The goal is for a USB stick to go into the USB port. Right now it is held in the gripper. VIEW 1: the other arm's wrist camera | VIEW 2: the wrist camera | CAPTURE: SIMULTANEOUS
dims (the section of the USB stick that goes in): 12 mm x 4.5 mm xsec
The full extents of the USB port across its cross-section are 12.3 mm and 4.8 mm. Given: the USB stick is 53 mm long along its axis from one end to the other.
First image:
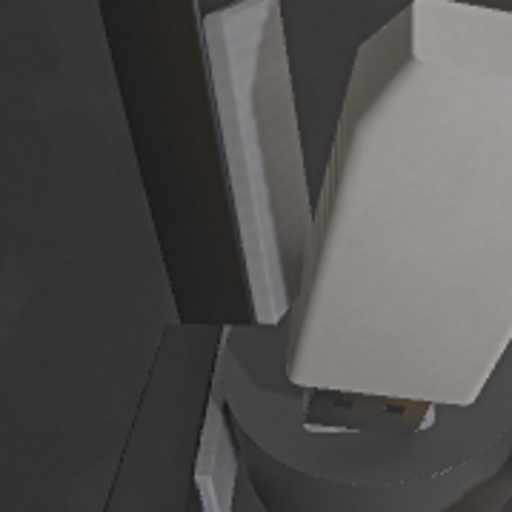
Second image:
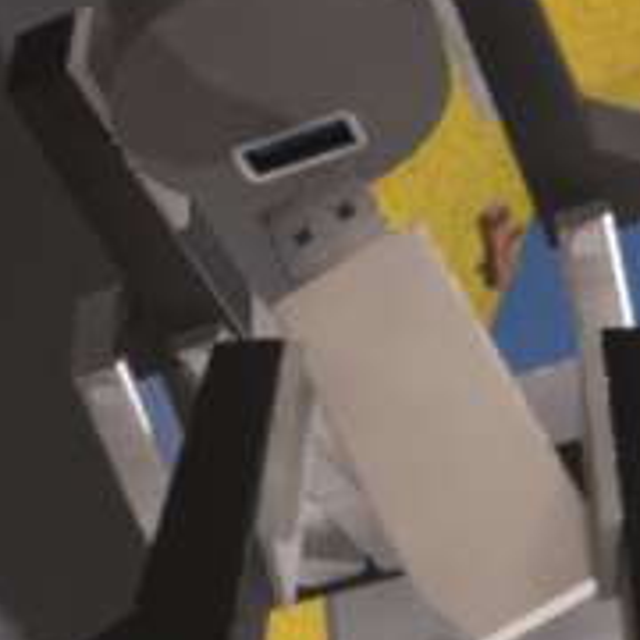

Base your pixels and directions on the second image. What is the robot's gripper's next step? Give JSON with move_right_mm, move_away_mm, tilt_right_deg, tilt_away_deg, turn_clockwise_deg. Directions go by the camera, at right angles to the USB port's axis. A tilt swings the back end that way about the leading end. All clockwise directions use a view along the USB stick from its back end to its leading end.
{"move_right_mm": -0.3, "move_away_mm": -3.6, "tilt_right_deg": -17, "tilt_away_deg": -5, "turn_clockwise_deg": 0}

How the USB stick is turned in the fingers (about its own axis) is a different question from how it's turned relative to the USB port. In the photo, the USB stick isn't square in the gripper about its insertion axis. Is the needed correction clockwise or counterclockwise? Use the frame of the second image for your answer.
Clockwise

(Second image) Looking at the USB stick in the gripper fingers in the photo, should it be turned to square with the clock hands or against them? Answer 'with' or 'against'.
with

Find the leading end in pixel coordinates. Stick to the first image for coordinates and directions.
(359, 412)

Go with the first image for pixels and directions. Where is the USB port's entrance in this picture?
(368, 406)

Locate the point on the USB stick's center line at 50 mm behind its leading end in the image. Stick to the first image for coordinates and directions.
(496, 75)

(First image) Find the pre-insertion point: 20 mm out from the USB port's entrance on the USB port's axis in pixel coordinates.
(355, 280)

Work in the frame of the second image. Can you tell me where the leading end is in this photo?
(309, 193)

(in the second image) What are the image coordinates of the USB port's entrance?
(299, 147)

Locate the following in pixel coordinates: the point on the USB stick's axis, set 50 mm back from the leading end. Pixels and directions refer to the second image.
(525, 589)

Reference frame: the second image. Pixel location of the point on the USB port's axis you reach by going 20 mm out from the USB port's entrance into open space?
(321, 298)

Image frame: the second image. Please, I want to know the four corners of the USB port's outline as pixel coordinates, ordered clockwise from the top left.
(239, 153), (344, 116), (359, 142), (256, 177)

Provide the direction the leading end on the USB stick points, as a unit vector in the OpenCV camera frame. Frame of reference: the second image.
[-0.46, -0.80, 0.38]

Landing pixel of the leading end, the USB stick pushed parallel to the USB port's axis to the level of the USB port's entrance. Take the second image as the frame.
(305, 167)

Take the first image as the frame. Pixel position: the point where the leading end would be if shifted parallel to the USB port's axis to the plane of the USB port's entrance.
(361, 432)
